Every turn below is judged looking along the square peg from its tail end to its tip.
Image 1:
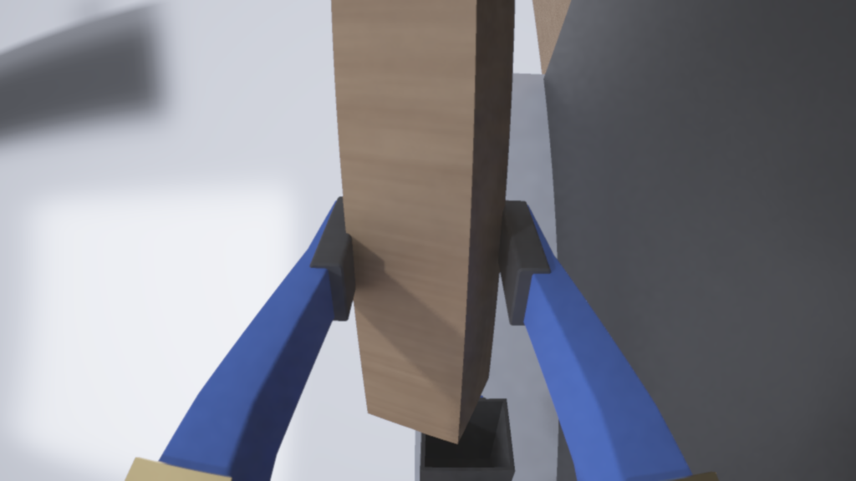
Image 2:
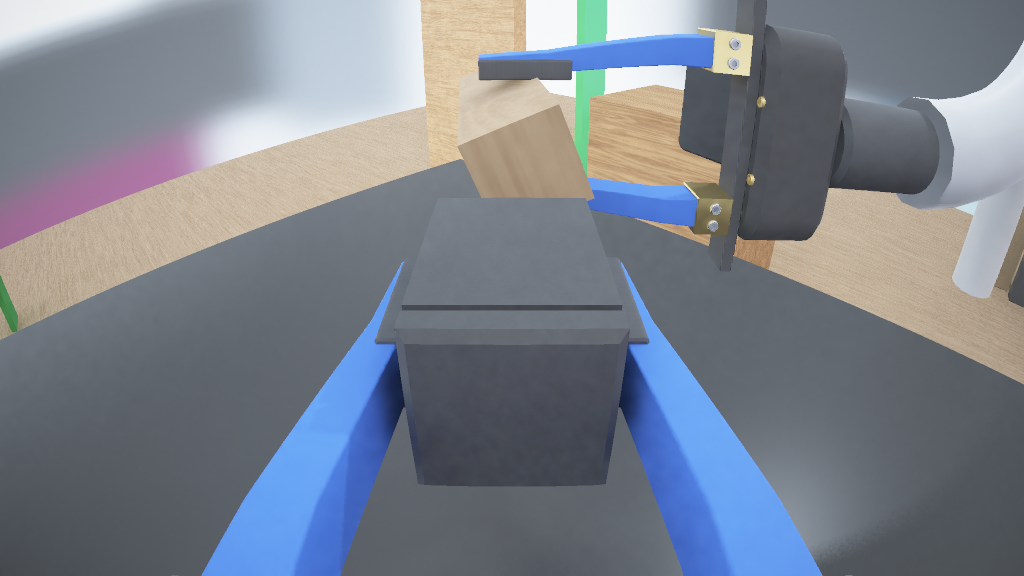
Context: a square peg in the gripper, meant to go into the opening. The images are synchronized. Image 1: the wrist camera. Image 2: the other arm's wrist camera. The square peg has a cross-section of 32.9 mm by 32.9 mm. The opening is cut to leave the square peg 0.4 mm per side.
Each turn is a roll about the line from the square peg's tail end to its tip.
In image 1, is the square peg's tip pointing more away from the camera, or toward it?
Away
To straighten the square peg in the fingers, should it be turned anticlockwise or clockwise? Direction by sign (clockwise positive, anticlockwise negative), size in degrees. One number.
-22
